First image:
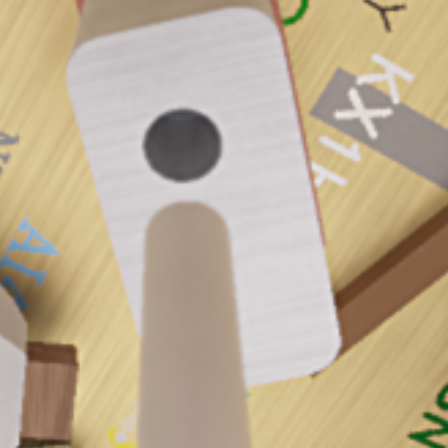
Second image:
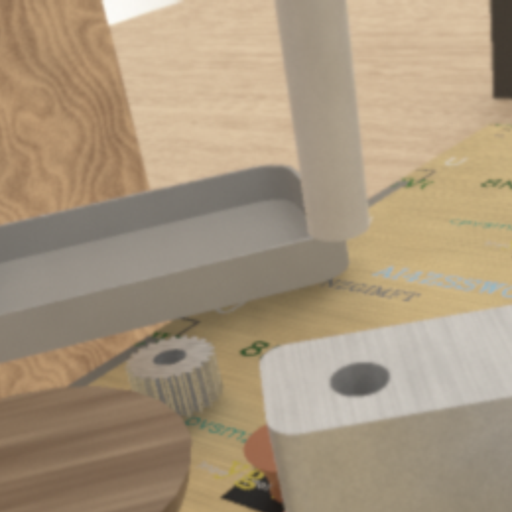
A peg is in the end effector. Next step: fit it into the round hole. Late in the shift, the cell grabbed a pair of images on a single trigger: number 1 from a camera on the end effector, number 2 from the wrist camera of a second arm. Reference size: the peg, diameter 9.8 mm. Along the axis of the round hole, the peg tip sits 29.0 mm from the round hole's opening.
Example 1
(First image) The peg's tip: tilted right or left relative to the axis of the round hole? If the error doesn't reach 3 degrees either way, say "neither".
neither
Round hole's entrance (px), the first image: [182, 146]
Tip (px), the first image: [187, 239]
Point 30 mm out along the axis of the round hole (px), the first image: [185, 245]
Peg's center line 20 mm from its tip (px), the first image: [190, 330]
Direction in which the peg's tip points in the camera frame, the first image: [-0.02, -0.51, 0.86]
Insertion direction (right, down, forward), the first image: [-0.02, -0.51, 0.86]
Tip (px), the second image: [339, 227]
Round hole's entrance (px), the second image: [359, 379]
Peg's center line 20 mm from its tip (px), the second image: [322, 98]
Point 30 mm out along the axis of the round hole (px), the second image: [339, 221]
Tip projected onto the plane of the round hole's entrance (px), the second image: [358, 378]
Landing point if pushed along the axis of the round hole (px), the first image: [184, 144]
